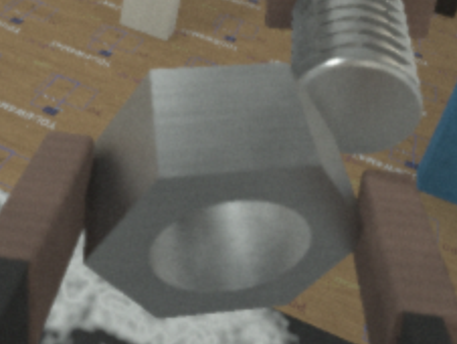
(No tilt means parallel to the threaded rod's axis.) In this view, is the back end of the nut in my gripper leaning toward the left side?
No

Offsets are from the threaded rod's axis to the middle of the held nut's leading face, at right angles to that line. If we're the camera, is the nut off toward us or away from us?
away from us

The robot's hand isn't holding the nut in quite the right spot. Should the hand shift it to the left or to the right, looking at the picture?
It should shift it to the right.

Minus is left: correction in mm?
24.8 mm

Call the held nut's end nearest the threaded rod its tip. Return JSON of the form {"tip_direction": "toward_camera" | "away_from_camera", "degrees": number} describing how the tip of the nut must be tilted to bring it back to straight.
{"tip_direction": "away_from_camera", "degrees": 4}

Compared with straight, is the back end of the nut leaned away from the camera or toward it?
Away from the camera

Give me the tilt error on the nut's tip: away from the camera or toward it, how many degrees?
Toward the camera, 4°
